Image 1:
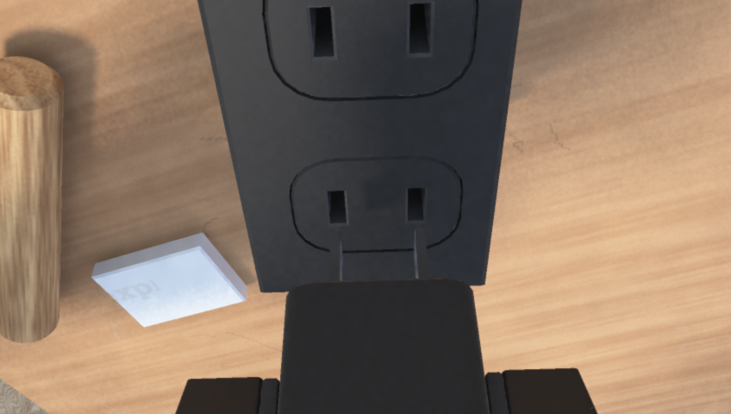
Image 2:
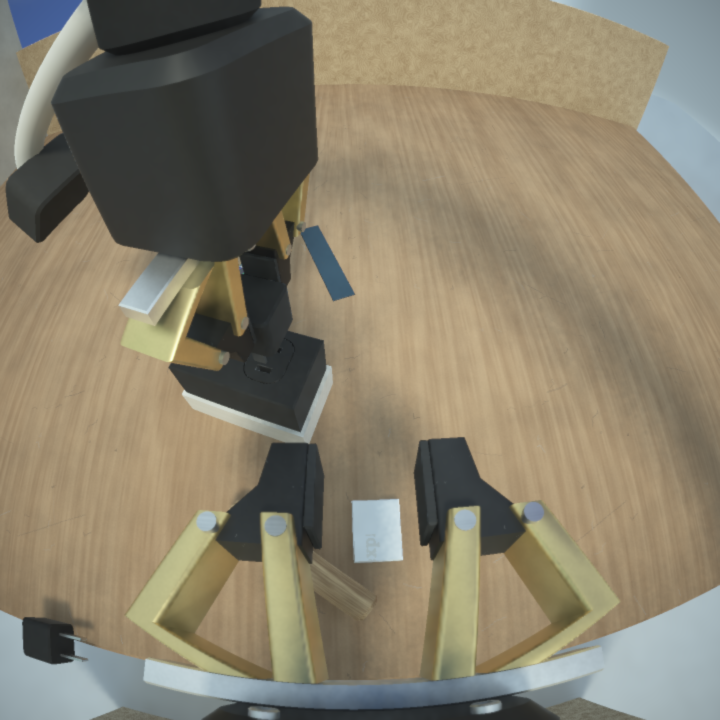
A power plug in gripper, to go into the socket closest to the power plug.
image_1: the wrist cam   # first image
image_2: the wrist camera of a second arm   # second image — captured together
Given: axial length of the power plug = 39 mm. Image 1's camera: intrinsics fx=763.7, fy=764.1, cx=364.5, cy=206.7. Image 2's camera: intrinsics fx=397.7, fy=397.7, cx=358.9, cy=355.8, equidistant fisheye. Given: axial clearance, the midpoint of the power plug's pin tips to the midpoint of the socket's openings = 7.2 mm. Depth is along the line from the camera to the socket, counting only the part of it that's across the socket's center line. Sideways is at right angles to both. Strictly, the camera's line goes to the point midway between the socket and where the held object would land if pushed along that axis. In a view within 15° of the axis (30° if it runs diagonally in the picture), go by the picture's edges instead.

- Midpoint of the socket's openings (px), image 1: [376, 207]
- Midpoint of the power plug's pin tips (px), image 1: [377, 241]
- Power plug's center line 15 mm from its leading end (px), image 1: [380, 322]
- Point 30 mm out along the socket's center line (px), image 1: [382, 370]
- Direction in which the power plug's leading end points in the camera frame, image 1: [-0.01, -0.72, 0.69]
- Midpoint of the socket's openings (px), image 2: [268, 358]
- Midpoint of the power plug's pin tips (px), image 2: [266, 350]
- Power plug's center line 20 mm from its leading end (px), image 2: [258, 326]
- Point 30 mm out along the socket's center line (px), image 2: [257, 322]
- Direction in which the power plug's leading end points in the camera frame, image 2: [-0.02, 0.53, 0.85]
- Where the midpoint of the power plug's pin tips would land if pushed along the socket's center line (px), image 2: [268, 358]
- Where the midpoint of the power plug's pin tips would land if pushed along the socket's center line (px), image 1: [376, 207]
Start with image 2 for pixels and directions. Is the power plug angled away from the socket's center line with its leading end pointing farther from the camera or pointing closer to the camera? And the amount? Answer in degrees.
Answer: 0°
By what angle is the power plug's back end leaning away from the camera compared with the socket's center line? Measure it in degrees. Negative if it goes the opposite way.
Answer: 0
